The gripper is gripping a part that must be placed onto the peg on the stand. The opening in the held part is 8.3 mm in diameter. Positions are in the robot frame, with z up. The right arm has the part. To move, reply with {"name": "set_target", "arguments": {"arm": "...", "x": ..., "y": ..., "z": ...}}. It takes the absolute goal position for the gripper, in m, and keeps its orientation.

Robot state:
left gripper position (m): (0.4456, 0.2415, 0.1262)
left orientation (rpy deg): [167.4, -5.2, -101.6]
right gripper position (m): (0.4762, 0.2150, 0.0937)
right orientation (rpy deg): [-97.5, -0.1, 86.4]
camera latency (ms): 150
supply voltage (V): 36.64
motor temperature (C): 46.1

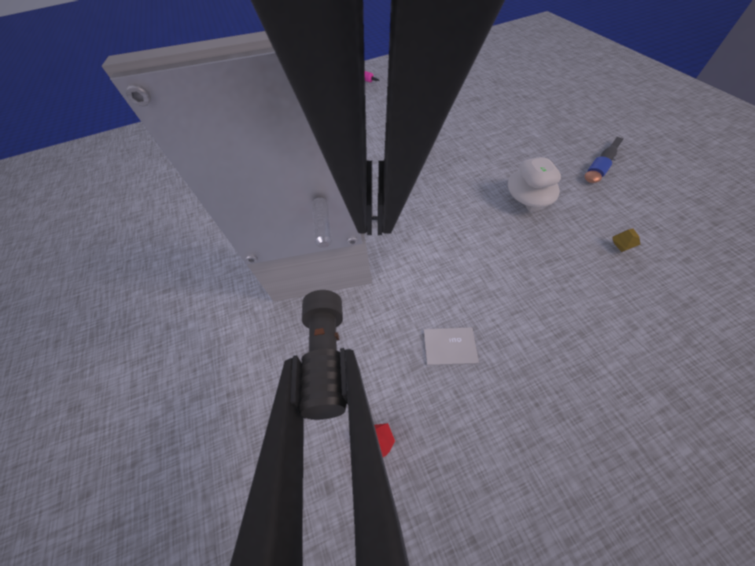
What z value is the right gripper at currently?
0.0937
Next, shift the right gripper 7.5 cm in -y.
{"name": "set_target", "arguments": {"arm": "right", "x": 0.4762, "y": 0.1400, "z": 0.0937}}
